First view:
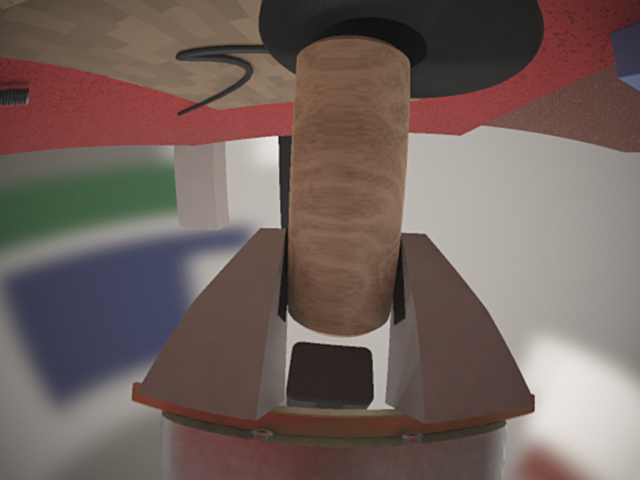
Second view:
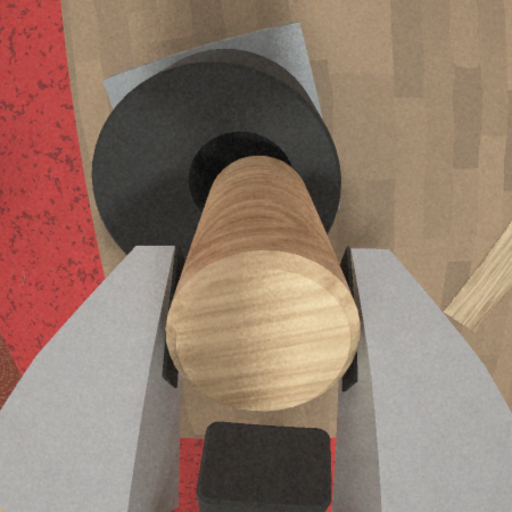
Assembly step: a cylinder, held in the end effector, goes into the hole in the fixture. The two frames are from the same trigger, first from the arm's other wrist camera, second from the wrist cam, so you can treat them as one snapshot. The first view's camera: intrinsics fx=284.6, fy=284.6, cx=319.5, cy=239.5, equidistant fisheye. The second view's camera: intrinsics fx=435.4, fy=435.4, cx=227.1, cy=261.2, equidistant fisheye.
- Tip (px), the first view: [353, 56]
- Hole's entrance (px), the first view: [371, 50]
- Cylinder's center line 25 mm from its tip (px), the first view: [350, 140]
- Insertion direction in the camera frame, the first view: [0.03, -0.99, -0.10]
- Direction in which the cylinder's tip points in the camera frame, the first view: [0.05, -0.97, -0.23]
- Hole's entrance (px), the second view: [241, 182]
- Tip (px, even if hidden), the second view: [258, 203]
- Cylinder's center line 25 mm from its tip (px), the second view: [259, 231]
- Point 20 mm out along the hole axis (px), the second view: [237, 209]
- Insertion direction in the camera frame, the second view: [0.07, -0.53, 0.84]
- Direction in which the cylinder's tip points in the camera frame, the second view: [0.06, -0.42, 0.91]
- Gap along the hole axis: 0.6 cm
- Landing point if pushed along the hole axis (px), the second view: [258, 196]
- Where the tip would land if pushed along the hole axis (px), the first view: [353, 41]
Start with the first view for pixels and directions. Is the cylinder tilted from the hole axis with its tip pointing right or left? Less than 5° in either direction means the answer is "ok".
ok
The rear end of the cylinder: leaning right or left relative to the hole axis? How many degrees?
2° left
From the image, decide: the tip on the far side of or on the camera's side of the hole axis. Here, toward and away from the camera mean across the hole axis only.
Camera's side
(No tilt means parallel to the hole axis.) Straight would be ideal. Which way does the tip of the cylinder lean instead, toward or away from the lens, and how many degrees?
Toward the lens, 7°
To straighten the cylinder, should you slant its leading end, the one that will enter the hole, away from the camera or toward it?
away
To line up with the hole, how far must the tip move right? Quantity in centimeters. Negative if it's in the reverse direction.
0.5
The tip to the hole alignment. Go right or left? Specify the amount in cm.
0.5 cm right
